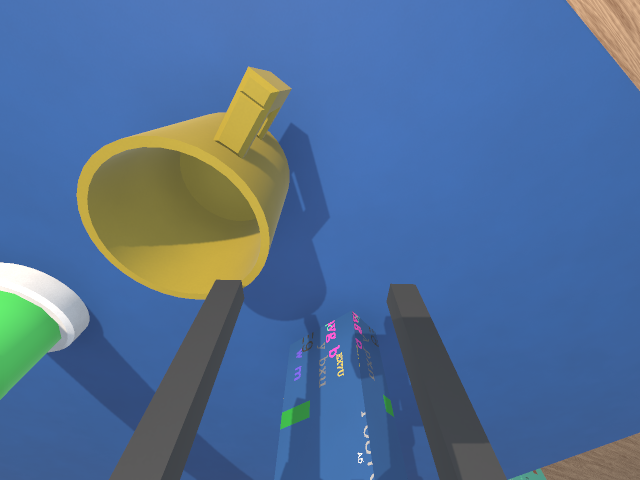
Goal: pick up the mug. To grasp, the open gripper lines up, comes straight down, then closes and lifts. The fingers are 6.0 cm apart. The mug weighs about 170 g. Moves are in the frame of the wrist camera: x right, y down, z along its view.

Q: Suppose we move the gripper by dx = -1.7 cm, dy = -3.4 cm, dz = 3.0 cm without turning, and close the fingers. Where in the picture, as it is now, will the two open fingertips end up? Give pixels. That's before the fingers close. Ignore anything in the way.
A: (228, 213) and (342, 216)

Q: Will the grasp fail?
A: No
